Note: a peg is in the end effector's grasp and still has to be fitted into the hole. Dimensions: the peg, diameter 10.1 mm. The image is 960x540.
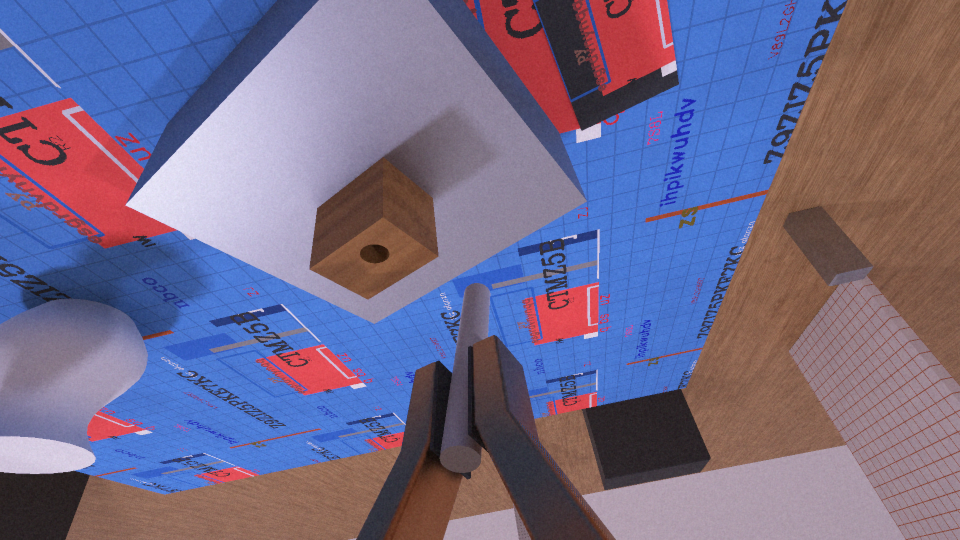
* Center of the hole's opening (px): (374, 254)
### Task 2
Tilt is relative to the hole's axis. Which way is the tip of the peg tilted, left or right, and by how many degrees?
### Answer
Right, 11 degrees
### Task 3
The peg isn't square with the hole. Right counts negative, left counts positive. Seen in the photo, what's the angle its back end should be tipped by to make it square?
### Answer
-11°
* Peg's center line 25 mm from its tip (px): (473, 334)
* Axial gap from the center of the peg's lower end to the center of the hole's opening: 18.2 mm
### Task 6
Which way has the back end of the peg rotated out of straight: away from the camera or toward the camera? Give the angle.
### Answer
Toward the camera, 21°
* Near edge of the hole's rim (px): (372, 244)
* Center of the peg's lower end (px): (477, 294)
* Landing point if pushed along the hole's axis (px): (471, 258)
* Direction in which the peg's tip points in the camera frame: [0.05, -0.50, 0.87]
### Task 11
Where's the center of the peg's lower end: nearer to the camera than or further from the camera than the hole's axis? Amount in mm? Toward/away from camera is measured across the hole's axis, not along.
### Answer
Further, 6.5 mm
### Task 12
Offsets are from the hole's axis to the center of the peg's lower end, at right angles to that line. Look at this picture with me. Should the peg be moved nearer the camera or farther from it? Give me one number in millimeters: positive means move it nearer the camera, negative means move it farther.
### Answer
+6.5 mm
